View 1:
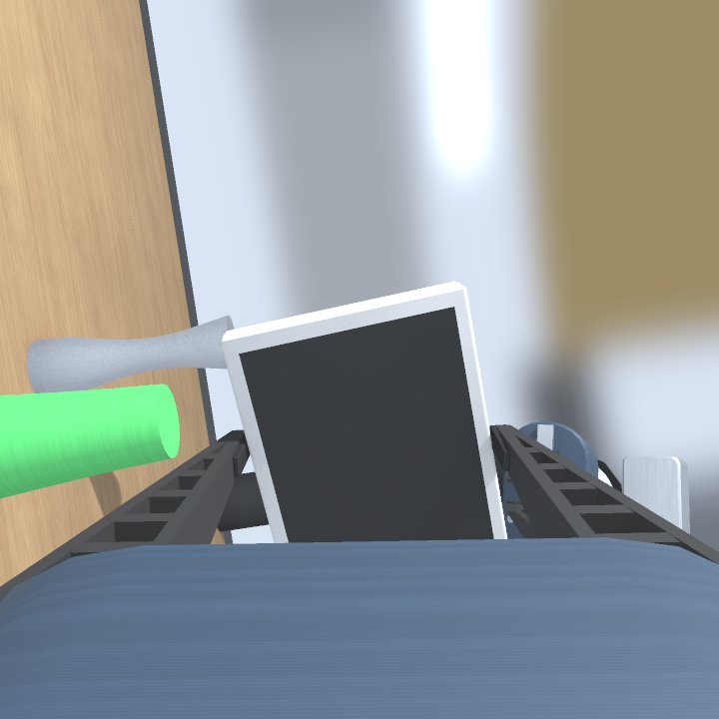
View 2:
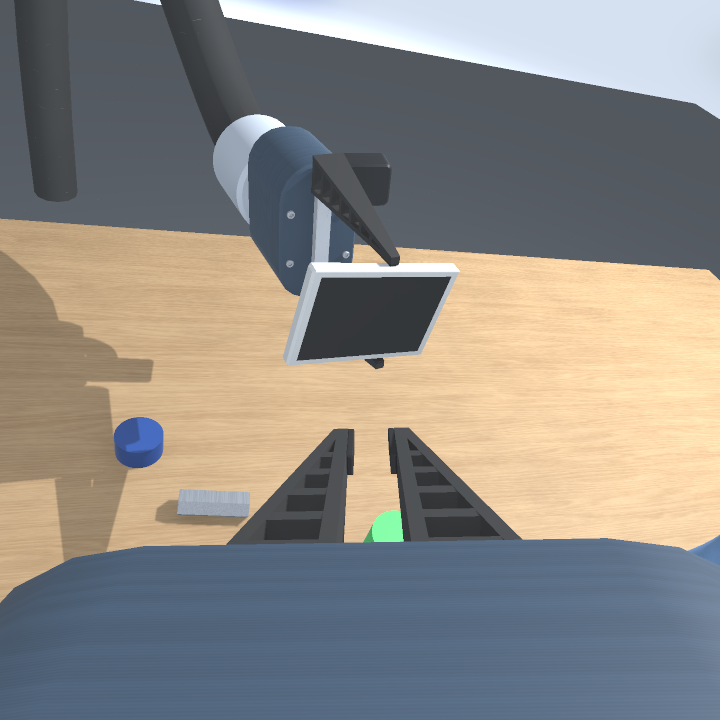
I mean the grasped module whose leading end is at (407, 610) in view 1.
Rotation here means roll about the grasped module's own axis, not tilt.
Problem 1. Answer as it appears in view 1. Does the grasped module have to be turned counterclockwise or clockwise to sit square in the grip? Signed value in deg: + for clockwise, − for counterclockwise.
5
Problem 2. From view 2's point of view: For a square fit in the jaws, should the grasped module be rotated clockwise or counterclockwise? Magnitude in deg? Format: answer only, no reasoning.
counterclockwise, 5°
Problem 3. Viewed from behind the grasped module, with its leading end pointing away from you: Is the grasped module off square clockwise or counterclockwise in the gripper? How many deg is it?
counterclockwise, 5°
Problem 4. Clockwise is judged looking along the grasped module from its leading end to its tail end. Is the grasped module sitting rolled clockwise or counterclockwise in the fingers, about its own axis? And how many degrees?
clockwise, 5°
